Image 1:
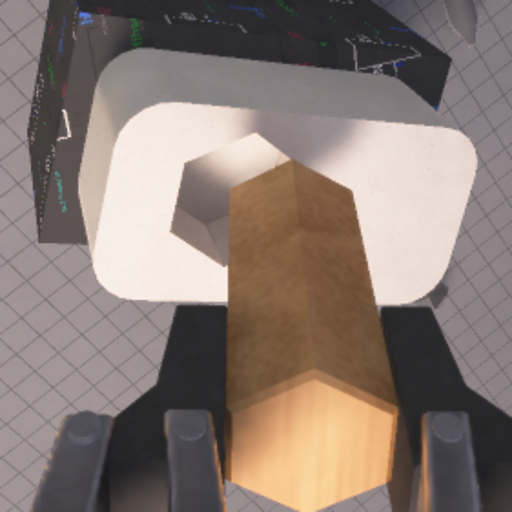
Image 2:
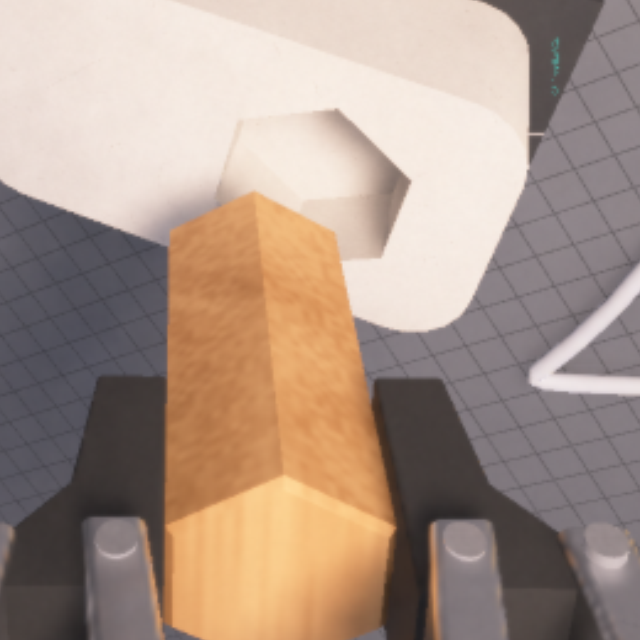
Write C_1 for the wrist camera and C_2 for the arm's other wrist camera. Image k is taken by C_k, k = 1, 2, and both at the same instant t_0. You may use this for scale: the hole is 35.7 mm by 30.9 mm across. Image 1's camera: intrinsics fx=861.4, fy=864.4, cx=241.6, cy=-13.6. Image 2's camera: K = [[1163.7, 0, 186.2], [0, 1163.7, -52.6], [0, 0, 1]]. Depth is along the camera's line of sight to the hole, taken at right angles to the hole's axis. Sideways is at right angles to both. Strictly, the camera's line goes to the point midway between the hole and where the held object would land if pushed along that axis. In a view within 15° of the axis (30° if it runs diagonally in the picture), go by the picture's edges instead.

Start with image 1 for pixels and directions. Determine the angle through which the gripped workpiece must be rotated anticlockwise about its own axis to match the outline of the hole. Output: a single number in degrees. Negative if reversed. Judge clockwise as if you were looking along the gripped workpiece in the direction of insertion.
-13

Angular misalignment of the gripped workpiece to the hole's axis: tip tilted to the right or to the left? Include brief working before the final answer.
Tip at (289, 216)
50 mm back along its center line: (306, 400)
If it were straight, that would be at (386, 373)
The difference has a component of 83.0 px to the left
At about 6.05 px/mm, that's 83.0 / 6.05 = 13.7 mm
Its rear end leans asin(13.7 / 50) = 16° that way, so its tip points to the right
=> right
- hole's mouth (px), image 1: (239, 201)
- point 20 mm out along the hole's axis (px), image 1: (264, 248)
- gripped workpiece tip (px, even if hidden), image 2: (250, 267)
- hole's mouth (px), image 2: (310, 189)
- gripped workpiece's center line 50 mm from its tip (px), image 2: (272, 516)
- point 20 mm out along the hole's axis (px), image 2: (288, 265)
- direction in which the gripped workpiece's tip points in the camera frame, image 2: [0.00, -0.36, 0.93]
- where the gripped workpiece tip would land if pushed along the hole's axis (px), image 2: (271, 205)
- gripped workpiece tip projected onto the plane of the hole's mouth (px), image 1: (266, 179)
